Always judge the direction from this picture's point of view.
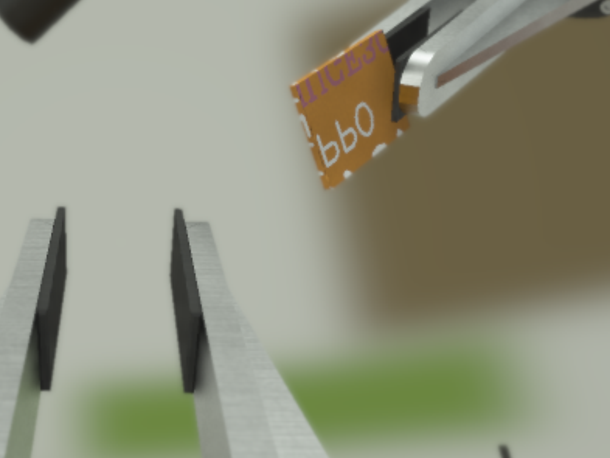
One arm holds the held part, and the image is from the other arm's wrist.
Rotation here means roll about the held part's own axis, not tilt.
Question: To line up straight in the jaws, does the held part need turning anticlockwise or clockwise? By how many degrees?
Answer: Clockwise, 21 deg
